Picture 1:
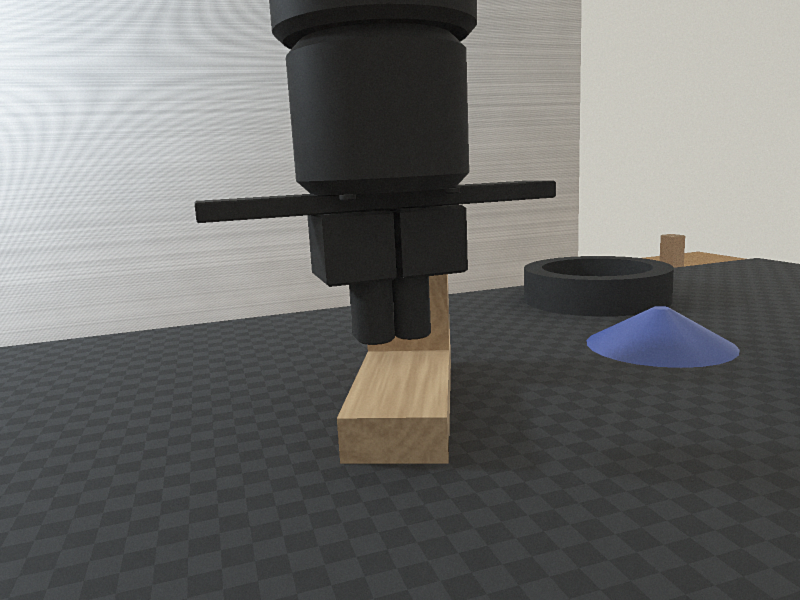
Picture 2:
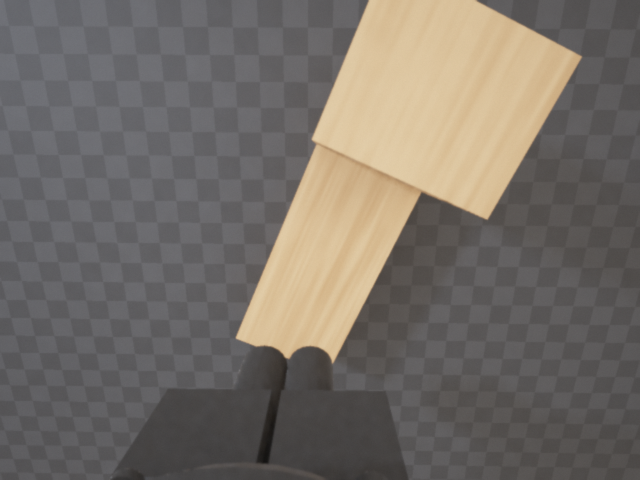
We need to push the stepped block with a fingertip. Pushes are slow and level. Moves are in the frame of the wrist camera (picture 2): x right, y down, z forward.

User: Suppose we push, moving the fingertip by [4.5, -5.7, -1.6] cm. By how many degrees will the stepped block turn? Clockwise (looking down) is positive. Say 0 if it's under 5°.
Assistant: -23
